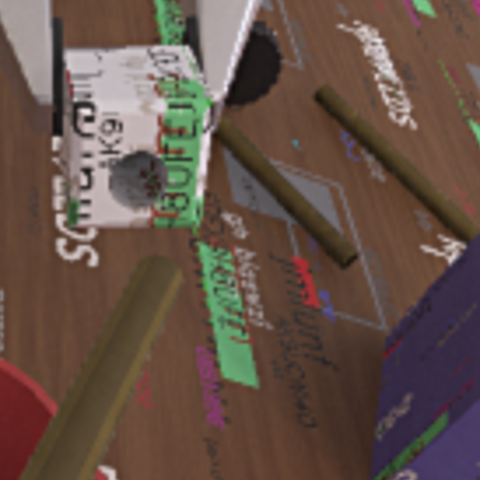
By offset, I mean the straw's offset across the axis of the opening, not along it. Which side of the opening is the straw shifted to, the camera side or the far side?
The camera side, 1.0 mm.

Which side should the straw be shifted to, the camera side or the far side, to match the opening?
The far side, 1.0 mm.

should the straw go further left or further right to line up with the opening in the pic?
further right

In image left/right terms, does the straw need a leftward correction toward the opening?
No

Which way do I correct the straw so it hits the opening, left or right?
right

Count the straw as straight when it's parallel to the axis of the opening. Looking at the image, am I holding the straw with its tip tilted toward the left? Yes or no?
No

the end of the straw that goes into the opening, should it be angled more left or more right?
left
